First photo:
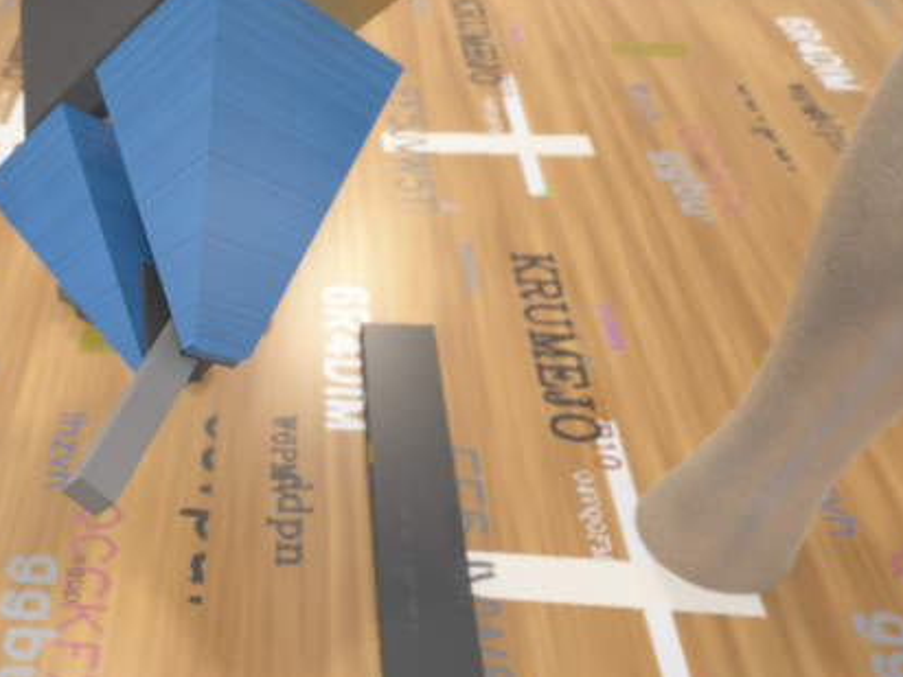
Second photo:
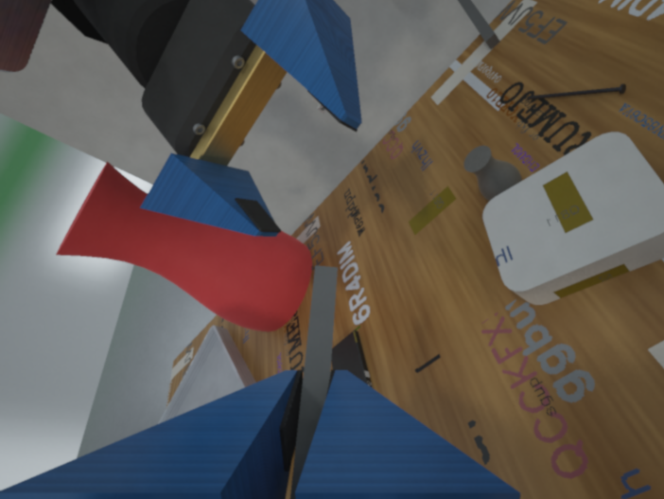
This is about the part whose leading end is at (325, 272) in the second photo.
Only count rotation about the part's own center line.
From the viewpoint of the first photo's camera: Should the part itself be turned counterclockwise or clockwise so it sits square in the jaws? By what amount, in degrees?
clockwise, 10°

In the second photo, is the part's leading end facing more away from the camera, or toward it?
away

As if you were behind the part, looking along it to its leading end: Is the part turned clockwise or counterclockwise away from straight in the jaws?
clockwise
